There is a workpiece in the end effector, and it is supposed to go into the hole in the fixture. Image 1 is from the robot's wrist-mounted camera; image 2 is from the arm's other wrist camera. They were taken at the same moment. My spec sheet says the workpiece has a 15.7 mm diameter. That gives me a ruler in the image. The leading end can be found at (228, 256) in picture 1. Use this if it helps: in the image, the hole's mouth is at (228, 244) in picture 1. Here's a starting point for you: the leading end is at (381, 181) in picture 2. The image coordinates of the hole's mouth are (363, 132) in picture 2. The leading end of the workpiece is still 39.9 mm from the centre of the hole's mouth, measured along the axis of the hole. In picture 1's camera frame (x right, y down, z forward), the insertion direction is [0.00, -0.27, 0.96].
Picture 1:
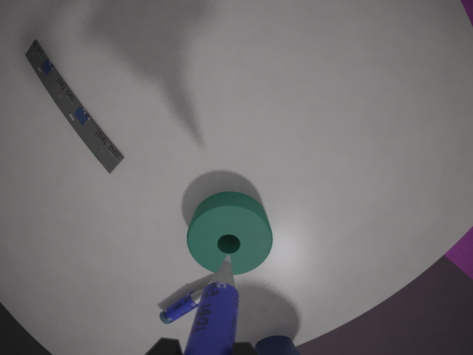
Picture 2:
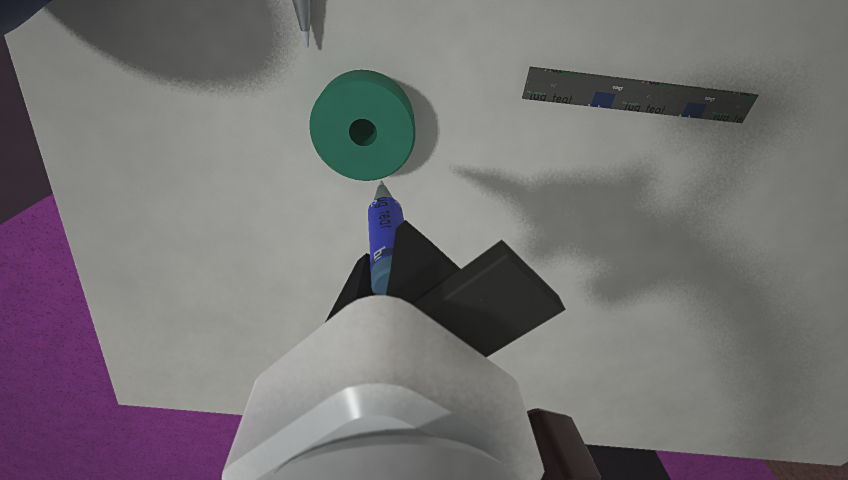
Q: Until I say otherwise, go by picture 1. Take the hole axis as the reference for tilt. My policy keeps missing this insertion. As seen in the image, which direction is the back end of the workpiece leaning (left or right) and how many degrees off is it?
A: Left, 5 degrees

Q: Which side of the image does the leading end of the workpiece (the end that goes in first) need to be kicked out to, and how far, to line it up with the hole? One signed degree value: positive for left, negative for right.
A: 5°

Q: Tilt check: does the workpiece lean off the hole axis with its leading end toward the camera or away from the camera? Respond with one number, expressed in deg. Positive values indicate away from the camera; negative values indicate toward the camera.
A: +3

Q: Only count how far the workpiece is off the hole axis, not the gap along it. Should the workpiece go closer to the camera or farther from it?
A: Farther

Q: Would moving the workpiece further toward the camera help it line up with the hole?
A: No
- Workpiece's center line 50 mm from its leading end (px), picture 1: (214, 325)
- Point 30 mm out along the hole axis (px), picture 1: (227, 269)
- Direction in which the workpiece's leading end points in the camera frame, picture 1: [0.08, -0.22, 0.97]
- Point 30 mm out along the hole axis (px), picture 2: (358, 151)
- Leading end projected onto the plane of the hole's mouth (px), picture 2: (383, 153)
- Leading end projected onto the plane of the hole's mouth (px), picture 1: (229, 222)

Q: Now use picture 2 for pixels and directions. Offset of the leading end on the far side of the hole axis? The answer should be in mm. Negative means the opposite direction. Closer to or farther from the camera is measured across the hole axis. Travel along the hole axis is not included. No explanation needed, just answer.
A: +11
